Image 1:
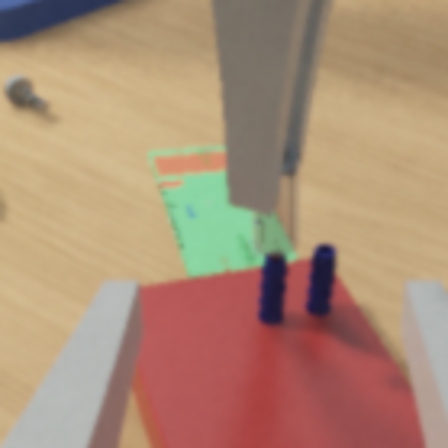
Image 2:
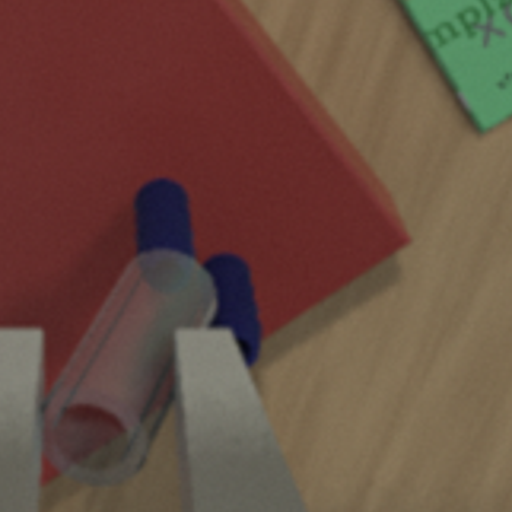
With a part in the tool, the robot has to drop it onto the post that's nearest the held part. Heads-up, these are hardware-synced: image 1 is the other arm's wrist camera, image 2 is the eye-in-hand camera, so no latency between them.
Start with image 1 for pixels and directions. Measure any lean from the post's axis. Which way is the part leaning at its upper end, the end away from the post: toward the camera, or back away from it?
Toward the camera
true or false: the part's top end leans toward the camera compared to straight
true
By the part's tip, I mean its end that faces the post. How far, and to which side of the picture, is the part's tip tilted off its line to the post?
4° to the right
